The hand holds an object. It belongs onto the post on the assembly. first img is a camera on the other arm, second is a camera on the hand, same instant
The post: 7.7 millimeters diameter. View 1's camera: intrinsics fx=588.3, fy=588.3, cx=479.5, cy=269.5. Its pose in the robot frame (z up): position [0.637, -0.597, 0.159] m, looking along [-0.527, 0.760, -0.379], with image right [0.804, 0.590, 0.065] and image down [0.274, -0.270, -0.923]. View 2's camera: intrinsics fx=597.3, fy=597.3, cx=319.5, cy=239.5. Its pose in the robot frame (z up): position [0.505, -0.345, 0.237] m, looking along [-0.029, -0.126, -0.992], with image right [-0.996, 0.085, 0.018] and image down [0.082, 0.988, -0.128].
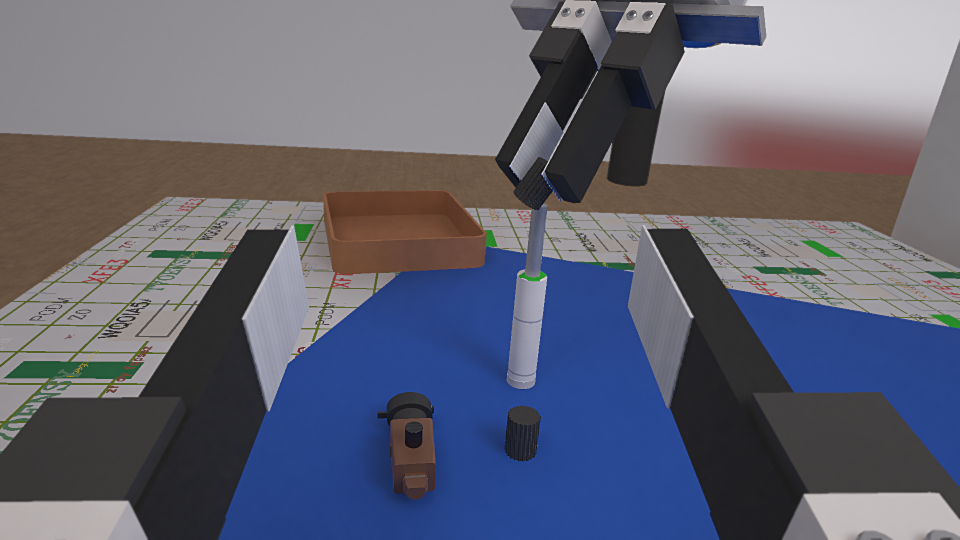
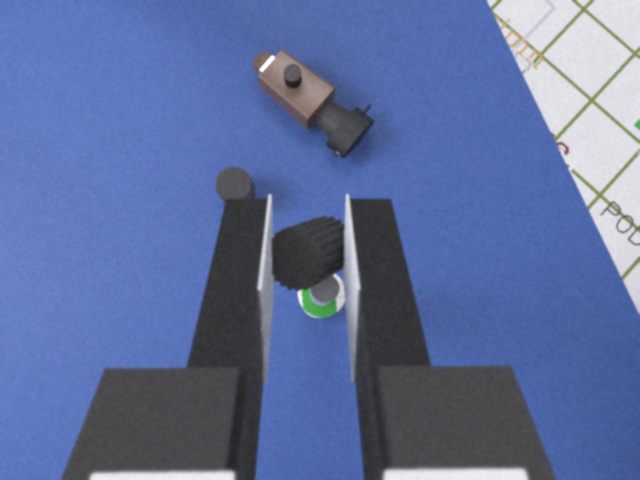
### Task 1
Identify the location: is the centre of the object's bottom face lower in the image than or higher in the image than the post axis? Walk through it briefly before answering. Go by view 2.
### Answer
Leading end at [327, 244], post at [325, 287]
Gap along the axis ≈ 3.9 mm
Pushed straight on, it lands at [327, 245]
Its miss has a component of 41.9 px toward the top of the picture
Scale that way ≈ 3.8 px/mm
Offset = 41.9 / 3.8 = 11.0 mm
So: higher
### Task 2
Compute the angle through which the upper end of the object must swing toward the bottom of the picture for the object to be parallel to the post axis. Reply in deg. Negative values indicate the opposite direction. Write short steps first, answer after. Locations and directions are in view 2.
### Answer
Leading end at [327, 244]
10 mm back along its center line: [311, 251]
If it were straight, that would be at [329, 239]
The difference has a component of 11.8 px toward the bottom of the picture
At about 4.11 px/mm, that's 11.8 / 4.11 = 2.9 mm
Its upper end leans asin(2.9 / 10) = 17° that way, so its leading end points toward the top of the picture
So: -17
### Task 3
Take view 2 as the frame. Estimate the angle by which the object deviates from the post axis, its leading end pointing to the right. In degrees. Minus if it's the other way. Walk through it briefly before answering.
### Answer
Leading end at [327, 244]
10 mm back along its center line: [311, 251]
If it were straight, that would be at [329, 239]
The difference has a component of 17.4 px to the left
At about 4.14 px/mm, that's 17.4 / 4.14 = 4.2 mm
Its upper end leans asin(4.2 / 10) = 25° that way, so its leading end points to the right
So: 25
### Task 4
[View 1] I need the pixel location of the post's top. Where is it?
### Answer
[539, 204]
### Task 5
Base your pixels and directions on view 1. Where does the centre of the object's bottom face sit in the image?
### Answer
[525, 200]
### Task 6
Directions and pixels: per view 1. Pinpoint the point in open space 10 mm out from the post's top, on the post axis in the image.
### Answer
[542, 184]
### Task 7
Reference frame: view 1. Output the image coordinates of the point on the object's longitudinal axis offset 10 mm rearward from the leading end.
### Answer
[538, 183]
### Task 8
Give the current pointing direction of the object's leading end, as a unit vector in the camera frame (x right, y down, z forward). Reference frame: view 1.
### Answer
[-0.56, 0.74, 0.37]
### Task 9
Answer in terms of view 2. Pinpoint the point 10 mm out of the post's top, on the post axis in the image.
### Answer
[326, 285]
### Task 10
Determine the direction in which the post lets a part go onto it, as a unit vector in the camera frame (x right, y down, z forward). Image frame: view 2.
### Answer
[-0.02, 0.13, 0.99]
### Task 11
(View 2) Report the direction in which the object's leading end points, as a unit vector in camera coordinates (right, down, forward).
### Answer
[0.40, -0.17, 0.90]
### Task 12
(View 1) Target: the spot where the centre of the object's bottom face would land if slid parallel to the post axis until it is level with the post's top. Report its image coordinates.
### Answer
[525, 208]
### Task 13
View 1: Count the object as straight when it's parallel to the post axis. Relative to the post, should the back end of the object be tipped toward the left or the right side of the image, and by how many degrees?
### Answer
Toward the left side, 31 degrees
